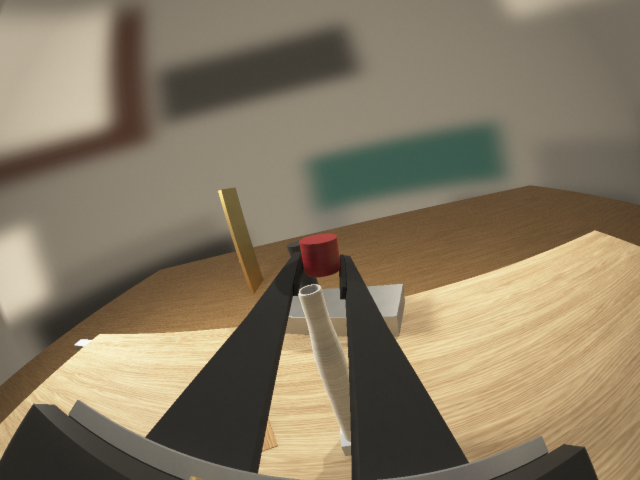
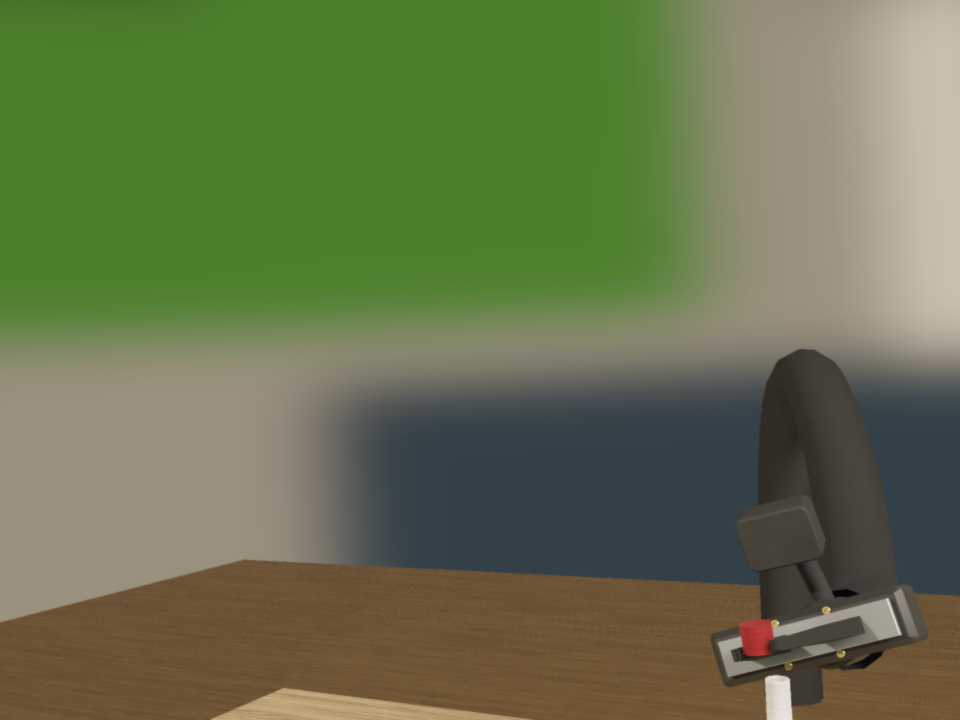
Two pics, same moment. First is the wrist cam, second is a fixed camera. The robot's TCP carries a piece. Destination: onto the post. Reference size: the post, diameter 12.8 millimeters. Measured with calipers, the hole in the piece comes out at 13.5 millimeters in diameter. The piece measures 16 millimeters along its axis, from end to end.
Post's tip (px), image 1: (309,289)
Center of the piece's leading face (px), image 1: (322,270)
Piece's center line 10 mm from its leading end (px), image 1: (319,250)
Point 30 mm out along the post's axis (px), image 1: (293,236)
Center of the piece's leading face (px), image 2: (759,652)
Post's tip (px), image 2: (777,678)
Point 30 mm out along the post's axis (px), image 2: (774,623)
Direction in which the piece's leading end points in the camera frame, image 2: [0.14, 0.99, -0.07]
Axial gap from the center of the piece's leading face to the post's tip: 12 mm
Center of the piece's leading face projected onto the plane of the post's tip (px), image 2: (760,673)
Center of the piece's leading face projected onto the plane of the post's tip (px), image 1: (328,291)

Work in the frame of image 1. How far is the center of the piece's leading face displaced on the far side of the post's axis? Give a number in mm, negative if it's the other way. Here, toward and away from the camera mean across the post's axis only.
-9

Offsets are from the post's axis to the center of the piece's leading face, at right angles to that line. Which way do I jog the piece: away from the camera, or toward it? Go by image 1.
away

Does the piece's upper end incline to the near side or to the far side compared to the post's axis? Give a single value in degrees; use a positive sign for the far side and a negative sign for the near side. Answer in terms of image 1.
-1

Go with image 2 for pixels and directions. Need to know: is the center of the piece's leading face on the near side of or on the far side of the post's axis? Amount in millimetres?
Far side, 9 mm
